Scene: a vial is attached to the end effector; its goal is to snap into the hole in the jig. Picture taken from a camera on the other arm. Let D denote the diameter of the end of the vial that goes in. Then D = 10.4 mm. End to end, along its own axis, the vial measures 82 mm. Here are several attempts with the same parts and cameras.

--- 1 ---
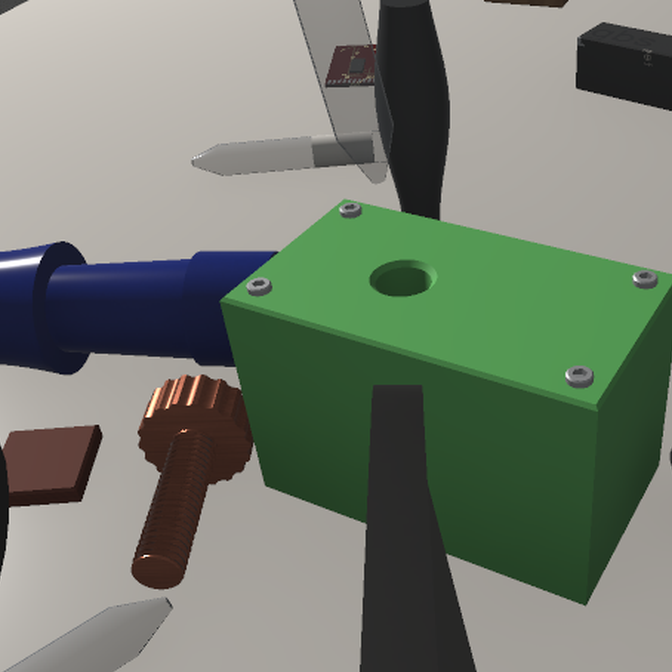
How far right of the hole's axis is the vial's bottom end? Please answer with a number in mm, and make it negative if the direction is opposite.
-3

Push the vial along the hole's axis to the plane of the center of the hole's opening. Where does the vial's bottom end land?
(388, 272)

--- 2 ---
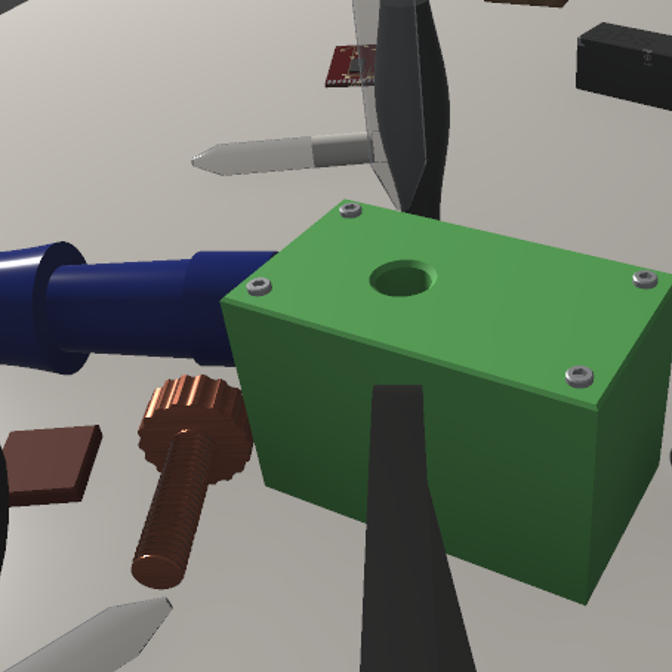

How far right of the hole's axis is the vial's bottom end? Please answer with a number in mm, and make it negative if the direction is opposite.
1

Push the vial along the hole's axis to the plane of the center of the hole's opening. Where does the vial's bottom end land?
(407, 257)

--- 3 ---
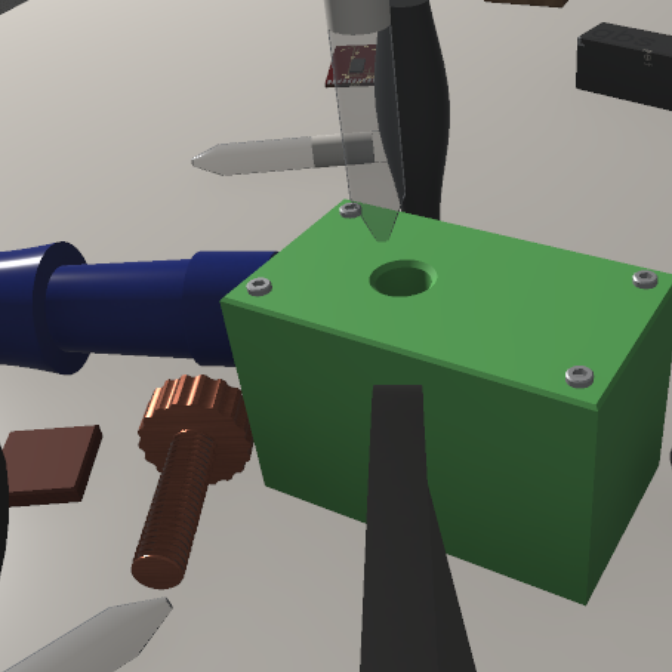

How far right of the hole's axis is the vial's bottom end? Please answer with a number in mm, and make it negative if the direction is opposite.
-3

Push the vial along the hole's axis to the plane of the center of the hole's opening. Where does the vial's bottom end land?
(385, 267)

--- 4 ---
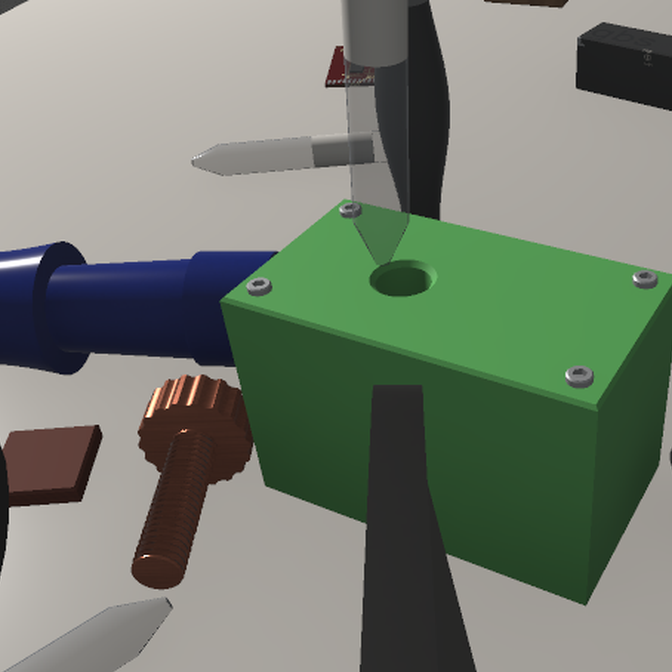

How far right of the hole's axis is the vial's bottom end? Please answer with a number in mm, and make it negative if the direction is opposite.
-4

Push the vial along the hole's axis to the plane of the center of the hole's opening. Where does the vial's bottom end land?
(384, 274)

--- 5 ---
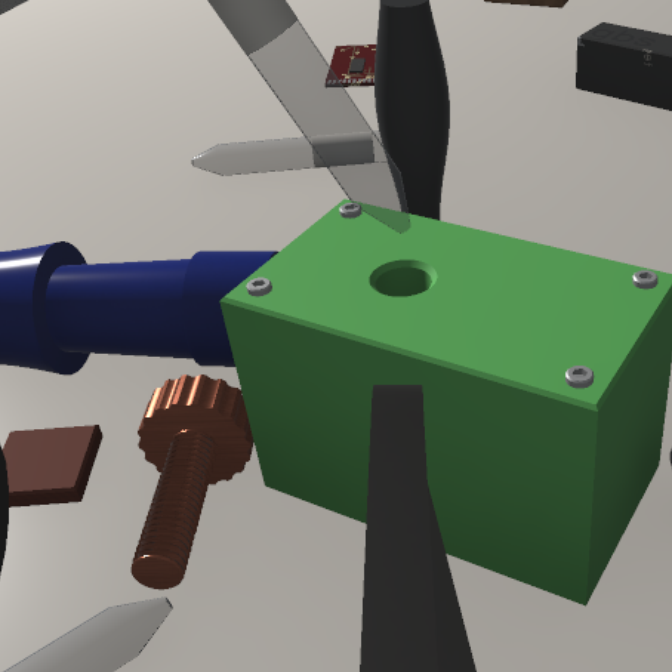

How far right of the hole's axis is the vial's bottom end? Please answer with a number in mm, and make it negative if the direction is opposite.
1

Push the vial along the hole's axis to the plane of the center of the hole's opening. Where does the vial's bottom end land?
(409, 273)

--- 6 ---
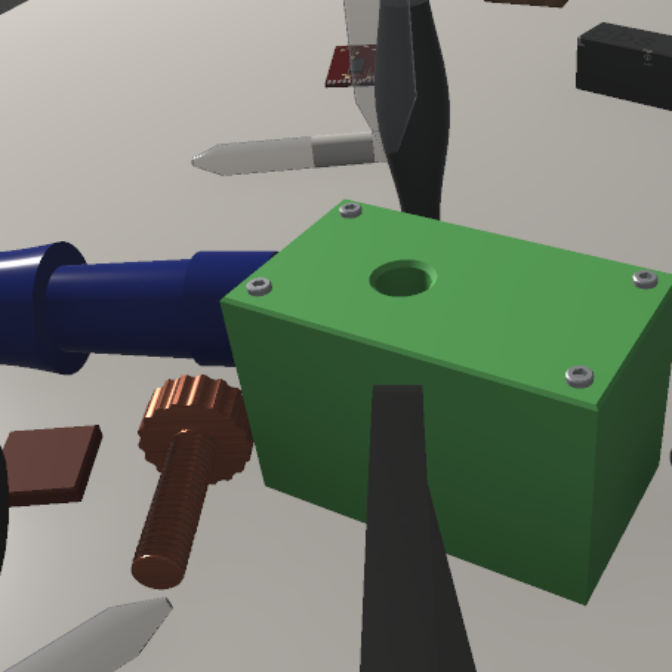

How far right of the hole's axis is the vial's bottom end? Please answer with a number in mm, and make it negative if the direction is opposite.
0

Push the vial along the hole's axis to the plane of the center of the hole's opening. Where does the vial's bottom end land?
(403, 277)

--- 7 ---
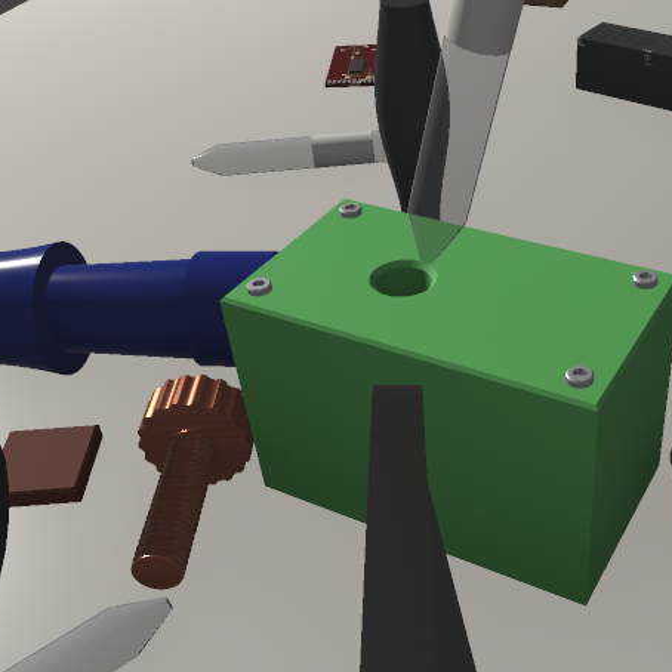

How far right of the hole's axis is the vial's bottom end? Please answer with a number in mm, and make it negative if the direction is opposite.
5

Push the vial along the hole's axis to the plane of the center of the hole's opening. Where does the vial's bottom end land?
(430, 301)

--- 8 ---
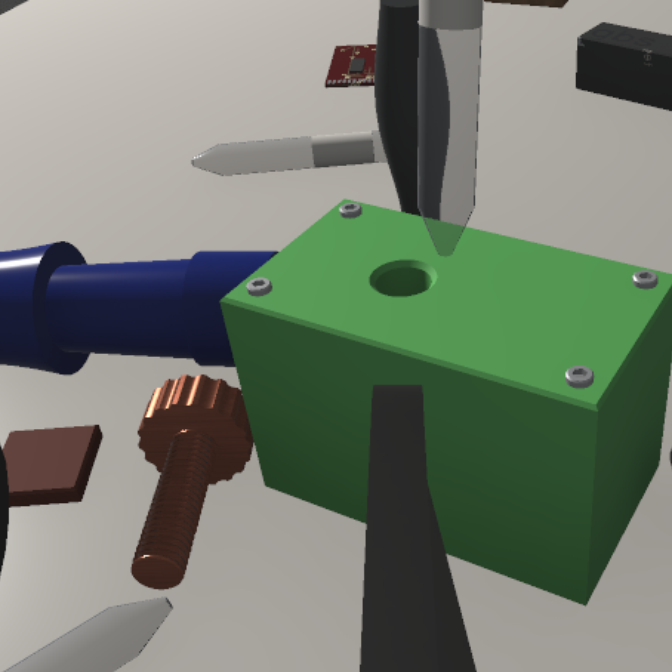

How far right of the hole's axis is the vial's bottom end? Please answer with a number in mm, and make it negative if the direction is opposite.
8

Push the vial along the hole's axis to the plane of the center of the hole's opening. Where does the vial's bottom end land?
(446, 281)
